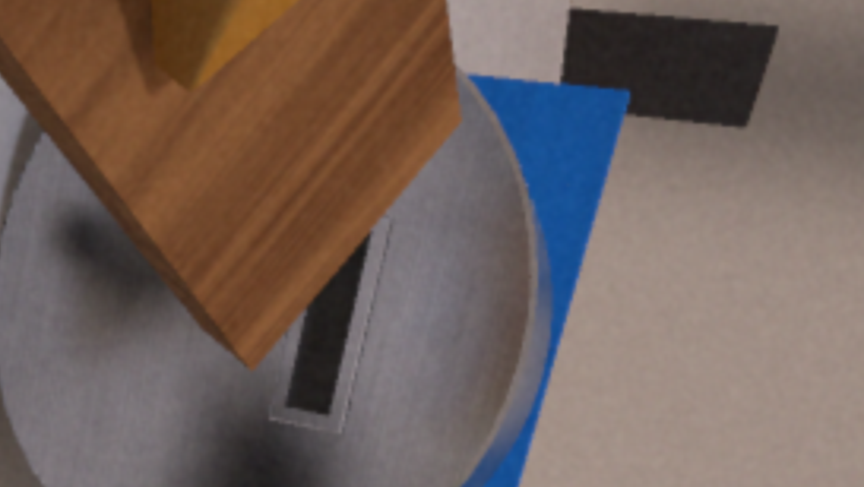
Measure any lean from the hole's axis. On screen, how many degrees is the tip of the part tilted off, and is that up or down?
13°, down
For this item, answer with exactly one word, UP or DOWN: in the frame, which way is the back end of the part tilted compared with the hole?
UP
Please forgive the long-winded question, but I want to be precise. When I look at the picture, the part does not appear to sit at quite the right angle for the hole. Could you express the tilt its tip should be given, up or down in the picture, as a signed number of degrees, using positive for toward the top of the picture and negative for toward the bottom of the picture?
+13°
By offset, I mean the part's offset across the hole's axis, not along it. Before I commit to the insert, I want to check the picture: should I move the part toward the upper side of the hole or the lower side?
Move it toward the upper side in the picture.
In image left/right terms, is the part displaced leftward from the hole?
No
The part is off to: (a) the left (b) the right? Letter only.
b
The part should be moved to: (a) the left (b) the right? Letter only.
a
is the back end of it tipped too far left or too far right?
right
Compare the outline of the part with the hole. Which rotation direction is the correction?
Counterclockwise
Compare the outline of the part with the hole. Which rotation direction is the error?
Clockwise
